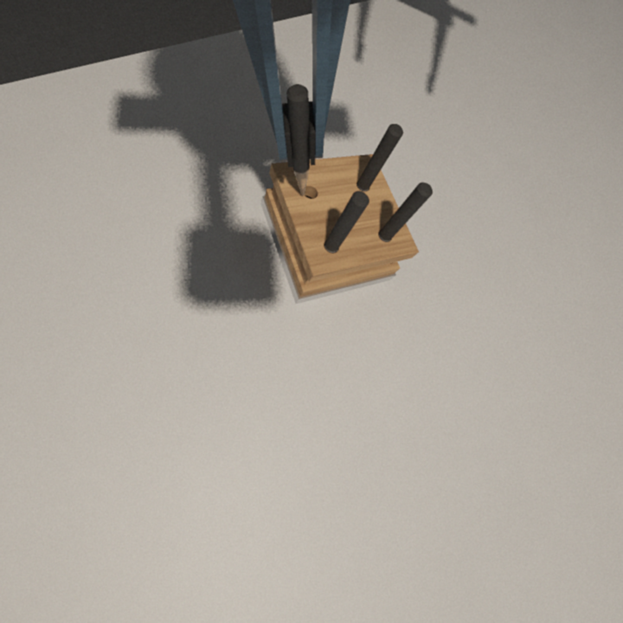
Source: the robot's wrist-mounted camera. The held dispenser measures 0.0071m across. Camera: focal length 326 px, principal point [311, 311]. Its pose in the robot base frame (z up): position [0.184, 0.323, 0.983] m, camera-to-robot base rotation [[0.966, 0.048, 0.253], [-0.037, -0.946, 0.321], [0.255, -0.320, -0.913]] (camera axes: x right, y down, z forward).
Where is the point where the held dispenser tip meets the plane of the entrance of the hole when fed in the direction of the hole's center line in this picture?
[302, 196]

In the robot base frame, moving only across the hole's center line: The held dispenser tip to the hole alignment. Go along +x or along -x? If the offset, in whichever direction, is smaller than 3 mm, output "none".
+x

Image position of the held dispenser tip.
[302, 194]

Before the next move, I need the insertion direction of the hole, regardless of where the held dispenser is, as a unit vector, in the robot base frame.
[0.00, 0.00, -1.00]

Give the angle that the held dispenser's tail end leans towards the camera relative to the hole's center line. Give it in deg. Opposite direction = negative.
9

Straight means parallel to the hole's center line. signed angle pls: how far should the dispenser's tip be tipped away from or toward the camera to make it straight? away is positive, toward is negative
-9°

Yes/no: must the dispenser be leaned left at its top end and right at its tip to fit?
no

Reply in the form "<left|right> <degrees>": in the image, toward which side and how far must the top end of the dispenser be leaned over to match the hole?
right 13

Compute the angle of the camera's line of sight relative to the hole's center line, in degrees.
42°

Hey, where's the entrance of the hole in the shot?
[310, 192]

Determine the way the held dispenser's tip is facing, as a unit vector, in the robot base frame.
[0.26, 0.07, -0.96]

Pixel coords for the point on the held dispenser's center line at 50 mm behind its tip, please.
[298, 105]

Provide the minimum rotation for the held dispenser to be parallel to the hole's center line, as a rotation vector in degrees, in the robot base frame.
[-4, 15, 0]

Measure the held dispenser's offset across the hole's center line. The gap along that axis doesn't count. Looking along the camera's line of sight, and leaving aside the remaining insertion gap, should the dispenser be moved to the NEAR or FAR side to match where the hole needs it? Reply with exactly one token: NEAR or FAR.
FAR

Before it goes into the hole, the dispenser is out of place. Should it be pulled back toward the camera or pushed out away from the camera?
Pushed out

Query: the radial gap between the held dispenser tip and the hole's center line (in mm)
5.3 mm
